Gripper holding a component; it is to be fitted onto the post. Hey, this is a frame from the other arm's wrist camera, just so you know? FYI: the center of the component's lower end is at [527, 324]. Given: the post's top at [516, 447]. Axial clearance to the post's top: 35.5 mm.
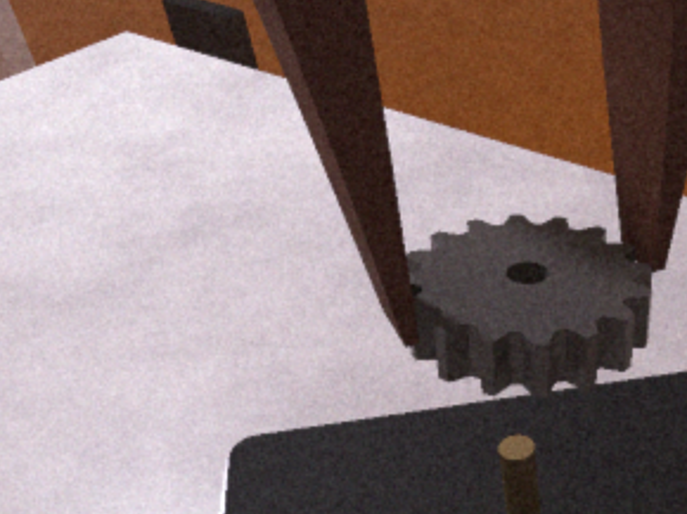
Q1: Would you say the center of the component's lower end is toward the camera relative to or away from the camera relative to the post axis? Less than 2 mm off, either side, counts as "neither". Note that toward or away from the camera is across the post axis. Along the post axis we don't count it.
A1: Away

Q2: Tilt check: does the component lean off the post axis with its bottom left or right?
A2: Left

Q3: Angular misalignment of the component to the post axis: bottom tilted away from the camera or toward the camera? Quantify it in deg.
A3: Toward, 3 deg
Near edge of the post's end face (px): [517, 459]
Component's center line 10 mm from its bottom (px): [527, 286]
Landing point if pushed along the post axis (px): [537, 436]
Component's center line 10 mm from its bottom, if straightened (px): [524, 287]
